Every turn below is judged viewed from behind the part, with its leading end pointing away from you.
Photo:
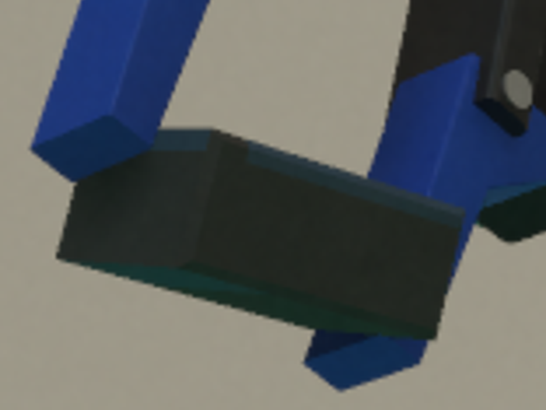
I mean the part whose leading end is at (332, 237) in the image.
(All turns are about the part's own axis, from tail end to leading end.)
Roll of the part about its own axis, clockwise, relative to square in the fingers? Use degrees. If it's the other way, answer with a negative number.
20
